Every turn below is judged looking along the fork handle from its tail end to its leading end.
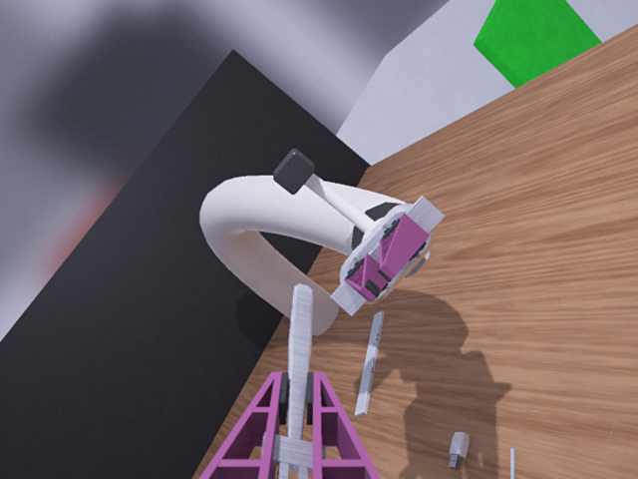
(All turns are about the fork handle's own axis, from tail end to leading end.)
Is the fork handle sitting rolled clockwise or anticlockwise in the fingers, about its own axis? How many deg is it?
Clockwise, 15.6°
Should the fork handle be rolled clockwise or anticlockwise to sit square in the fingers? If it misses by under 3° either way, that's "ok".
Anticlockwise
